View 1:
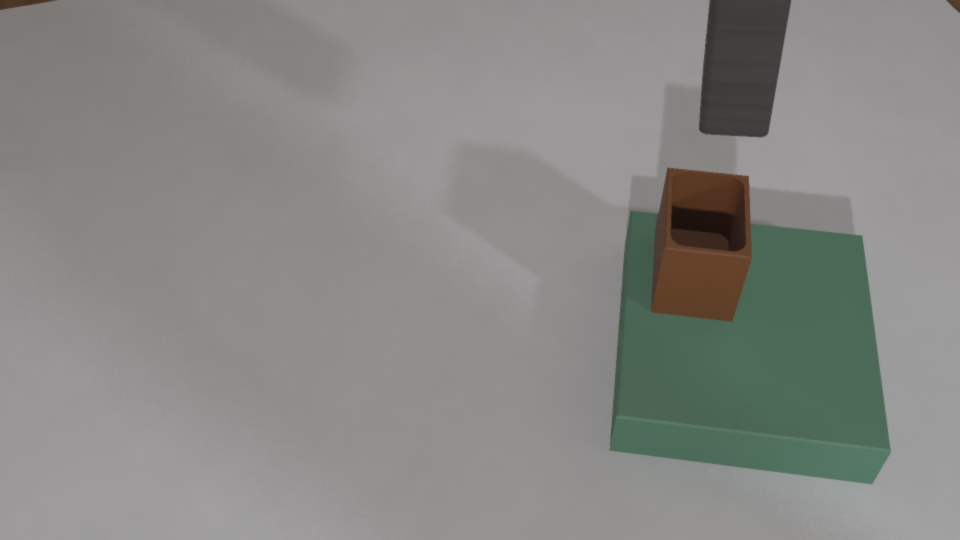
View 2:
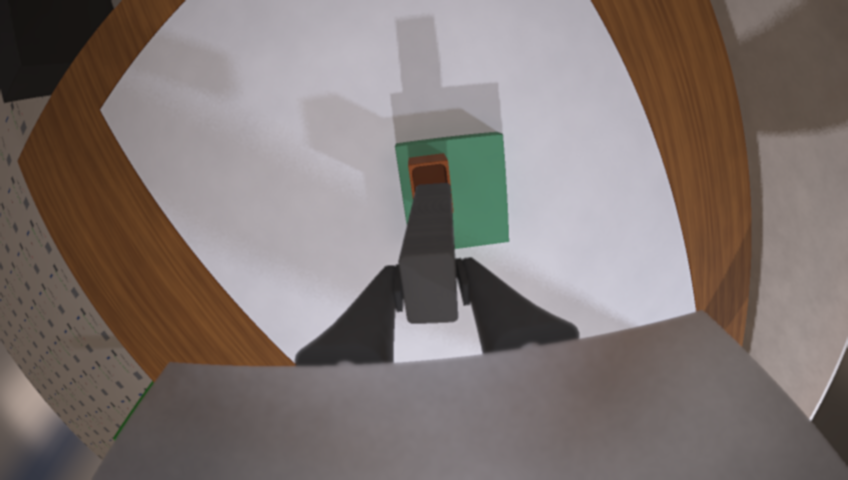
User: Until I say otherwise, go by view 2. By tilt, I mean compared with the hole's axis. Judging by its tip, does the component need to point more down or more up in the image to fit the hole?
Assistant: down

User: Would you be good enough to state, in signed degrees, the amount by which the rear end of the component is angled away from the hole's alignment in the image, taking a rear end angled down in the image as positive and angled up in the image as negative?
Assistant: +3°

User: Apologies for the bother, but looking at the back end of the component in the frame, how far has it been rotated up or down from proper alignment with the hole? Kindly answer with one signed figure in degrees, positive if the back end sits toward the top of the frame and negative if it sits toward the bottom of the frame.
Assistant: -3°

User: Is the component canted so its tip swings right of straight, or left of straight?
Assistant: Right

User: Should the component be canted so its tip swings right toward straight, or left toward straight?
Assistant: Left

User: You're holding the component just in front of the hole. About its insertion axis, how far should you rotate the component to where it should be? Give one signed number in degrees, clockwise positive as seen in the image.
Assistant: -2°
